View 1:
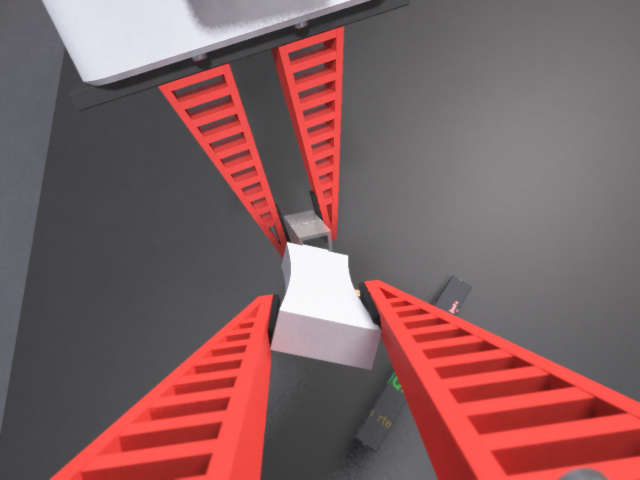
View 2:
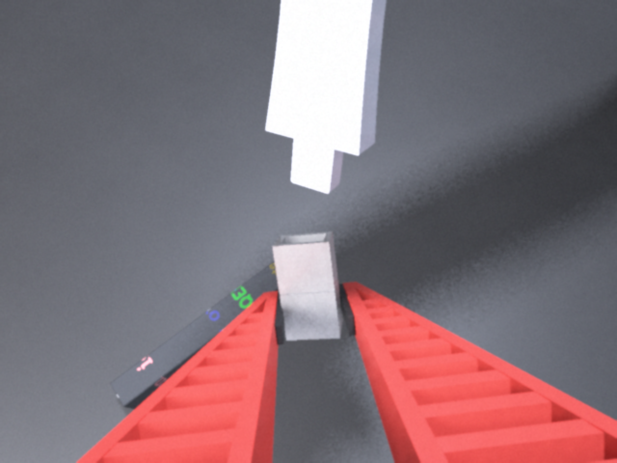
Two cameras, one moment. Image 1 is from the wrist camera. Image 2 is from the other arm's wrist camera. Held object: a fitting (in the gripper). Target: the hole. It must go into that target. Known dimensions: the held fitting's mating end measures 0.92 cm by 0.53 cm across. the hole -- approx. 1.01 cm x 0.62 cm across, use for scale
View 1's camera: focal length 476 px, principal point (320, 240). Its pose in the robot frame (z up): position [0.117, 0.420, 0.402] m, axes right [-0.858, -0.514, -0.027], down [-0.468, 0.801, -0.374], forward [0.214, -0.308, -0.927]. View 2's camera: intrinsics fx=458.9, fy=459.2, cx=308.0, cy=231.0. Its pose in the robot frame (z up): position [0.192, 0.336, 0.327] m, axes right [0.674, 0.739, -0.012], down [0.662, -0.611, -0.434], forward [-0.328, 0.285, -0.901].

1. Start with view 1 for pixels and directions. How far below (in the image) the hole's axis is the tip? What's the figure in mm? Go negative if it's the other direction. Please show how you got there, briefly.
Tip at (313, 254), hole at (316, 245)
Gap along the axis ≈ 13.2 mm
Pushed straight in, it lands at (303, 239)
Its miss has a component of 7.3 px up in the image
Scale that way ≈ 2.34 px/mm
Offset = 7.3 / 2.34 = 3.1 mm
Final answer: -3.1
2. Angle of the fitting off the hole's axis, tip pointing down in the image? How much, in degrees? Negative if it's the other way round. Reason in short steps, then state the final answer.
Tip at (313, 254)
50 mm back along its center line: (319, 297)
If it were straight, that would be at (369, 332)
The difference has a component of 37.2 px up in the image
At about 3.19 px/mm, that's 37.2 / 3.19 = 11.7 mm
Its back end leans asin(11.7 / 50) = 14° that way, so its tip points down in the image
Final answer: +14
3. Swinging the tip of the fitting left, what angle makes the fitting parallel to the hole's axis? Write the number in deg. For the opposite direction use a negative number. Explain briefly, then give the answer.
Tip at (313, 254)
50 mm back along its center line: (319, 297)
If it were straight, that would be at (369, 332)
The difference has a component of 46.7 px left
At about 3.61 px/mm, that's 46.7 / 3.61 = 12.9 mm
Its back end leans asin(12.9 / 50) = 15° that way, so its tip points right
Final answer: +15
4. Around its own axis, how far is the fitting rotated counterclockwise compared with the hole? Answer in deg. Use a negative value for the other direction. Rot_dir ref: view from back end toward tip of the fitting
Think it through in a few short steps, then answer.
Across its tip, its midline runs from (301, 251) to (325, 256)
Matched to the hole, that would run from (301, 255) to (325, 252)
So it's rolled about 21° clockwise
Final answer: -21
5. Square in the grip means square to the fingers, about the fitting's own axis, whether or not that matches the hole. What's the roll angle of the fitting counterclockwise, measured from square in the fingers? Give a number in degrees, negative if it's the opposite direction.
-21
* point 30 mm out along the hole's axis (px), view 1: (343, 281)
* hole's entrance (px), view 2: (303, 238)
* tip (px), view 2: (315, 183)
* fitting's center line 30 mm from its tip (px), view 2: (329, 37)
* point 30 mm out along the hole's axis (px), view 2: (286, 107)
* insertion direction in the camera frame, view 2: [0.12, 0.96, 0.25]
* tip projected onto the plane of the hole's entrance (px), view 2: (322, 241)
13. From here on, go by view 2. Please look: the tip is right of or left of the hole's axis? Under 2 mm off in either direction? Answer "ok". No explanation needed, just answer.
right
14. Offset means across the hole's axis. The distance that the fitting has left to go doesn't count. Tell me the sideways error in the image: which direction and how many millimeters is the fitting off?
Right, 4.2 mm
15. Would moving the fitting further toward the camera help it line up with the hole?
No
